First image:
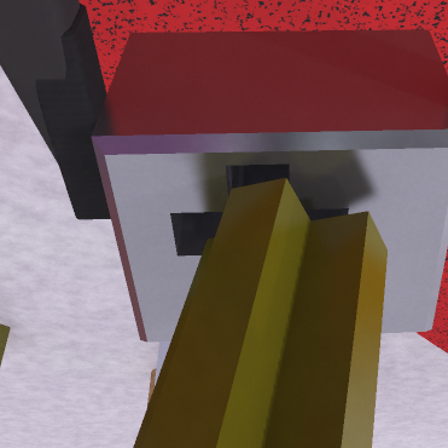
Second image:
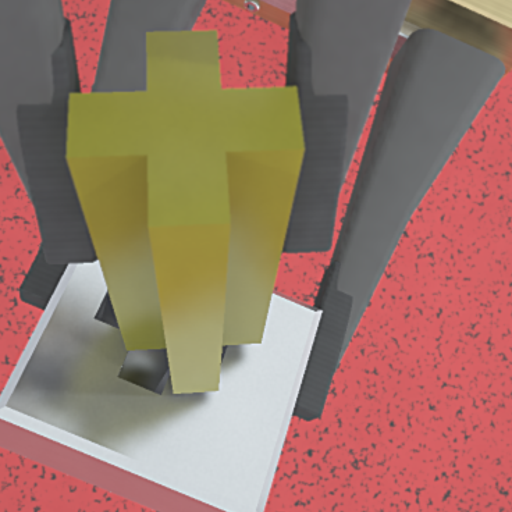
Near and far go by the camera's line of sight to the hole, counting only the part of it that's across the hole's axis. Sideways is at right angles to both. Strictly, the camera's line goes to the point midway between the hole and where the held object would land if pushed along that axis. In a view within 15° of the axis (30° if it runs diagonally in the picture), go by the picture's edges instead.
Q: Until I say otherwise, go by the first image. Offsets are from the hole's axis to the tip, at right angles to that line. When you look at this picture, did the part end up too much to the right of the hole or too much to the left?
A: right

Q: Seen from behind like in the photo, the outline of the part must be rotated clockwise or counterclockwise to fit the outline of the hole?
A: clockwise

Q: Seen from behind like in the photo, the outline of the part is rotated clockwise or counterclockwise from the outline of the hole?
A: counterclockwise

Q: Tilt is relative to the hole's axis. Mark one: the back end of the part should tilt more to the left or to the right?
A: right

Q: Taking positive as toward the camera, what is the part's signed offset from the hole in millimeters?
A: +0.9 mm

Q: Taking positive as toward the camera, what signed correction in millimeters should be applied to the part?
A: -0.9 mm

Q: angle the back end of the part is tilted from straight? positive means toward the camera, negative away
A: -4.4°
